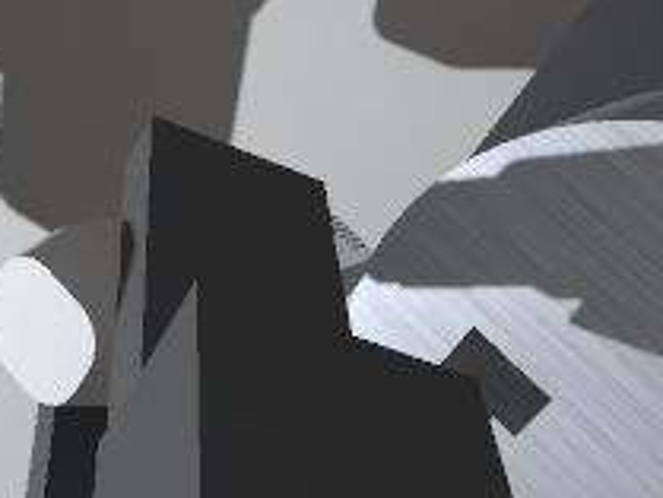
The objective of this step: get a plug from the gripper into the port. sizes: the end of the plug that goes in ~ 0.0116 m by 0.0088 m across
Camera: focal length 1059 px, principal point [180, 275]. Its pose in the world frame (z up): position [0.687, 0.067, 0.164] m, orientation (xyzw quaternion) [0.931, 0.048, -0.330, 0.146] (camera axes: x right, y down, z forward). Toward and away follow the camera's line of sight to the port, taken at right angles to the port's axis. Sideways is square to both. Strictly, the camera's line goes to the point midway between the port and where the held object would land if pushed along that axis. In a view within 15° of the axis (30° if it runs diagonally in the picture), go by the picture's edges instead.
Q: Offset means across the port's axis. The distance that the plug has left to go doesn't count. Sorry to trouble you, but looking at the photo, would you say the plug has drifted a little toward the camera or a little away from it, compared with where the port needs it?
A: away

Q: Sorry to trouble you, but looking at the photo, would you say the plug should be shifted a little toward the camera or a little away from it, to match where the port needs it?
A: toward

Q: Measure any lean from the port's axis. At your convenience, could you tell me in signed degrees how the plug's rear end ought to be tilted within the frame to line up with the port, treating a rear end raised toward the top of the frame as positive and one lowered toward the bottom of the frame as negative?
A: -2°

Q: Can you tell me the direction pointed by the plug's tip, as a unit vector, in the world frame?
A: [-0.06, -0.09, -0.99]

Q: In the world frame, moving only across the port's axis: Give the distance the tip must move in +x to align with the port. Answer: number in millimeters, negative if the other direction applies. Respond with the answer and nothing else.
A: 20.9

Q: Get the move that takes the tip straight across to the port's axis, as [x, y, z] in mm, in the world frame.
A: [20.9, -14.0, 0.0]

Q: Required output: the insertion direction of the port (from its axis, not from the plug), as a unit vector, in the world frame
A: [0.00, 0.00, -1.00]

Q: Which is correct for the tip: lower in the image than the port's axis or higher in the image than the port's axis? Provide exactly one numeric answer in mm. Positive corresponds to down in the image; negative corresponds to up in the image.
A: -24.0

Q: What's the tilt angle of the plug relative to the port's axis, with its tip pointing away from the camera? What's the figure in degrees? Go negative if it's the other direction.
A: 6

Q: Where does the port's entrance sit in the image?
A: [494, 381]

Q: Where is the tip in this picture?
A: [331, 244]

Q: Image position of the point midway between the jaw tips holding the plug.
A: [180, 250]

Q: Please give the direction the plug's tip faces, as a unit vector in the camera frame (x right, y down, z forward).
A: [0.58, -0.16, 0.80]

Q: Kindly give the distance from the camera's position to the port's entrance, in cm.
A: 13.2 cm

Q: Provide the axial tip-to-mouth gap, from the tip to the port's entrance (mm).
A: 3.4

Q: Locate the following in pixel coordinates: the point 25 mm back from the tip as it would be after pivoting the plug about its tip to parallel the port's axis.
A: [209, 295]

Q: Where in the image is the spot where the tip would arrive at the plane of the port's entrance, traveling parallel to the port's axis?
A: [346, 238]

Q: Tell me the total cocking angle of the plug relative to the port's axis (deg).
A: 6
